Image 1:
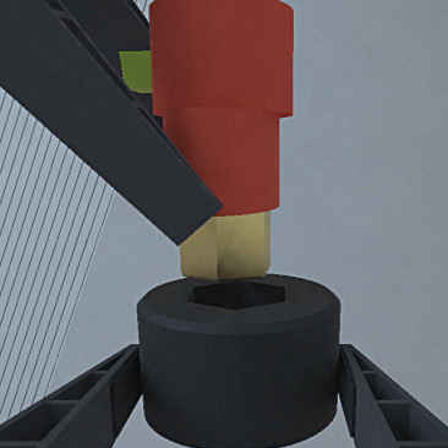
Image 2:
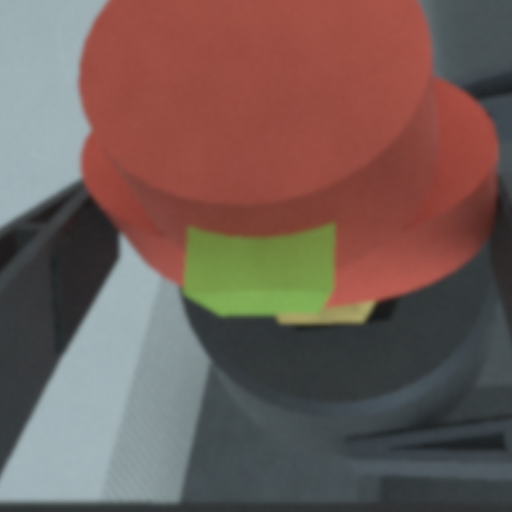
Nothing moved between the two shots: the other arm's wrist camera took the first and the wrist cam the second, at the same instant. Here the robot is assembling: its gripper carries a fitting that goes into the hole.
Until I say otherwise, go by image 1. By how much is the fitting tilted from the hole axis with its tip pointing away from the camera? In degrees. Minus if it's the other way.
-3
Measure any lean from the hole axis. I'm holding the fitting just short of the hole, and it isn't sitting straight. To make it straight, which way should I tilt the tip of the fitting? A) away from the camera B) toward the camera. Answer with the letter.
A
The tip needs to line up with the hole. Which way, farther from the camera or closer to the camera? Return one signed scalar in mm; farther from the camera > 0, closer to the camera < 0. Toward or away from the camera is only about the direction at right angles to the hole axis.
-2
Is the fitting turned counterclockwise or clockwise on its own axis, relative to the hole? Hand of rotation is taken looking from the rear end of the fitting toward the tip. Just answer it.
Clockwise
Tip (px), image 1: (227, 273)
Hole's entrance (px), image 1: (238, 294)
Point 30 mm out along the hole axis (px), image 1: (236, 189)
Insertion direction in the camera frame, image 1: [0.00, 0.96, 0.29]
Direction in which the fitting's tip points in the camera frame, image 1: [0.00, 0.97, 0.25]
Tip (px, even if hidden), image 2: (324, 256)
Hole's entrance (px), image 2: (336, 249)
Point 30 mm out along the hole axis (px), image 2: (323, 181)
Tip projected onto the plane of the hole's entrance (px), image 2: (326, 268)
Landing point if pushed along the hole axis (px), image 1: (227, 292)
